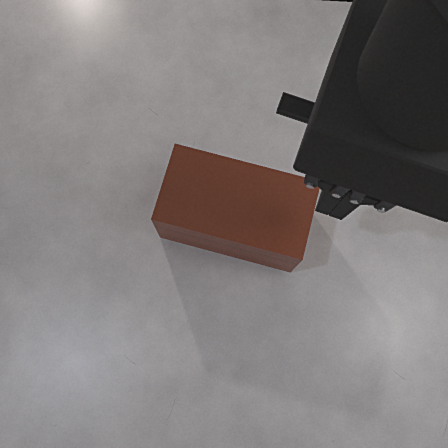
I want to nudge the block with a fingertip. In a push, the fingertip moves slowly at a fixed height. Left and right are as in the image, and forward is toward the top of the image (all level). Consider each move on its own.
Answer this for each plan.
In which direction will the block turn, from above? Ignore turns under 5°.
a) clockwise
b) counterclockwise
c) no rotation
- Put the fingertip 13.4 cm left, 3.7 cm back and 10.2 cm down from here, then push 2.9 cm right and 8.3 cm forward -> a
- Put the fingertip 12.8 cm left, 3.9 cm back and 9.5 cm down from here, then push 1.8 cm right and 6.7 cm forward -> a
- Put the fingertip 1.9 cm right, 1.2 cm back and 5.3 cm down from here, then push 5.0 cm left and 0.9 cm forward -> a
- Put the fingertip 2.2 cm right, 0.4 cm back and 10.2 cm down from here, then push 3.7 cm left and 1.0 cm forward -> c
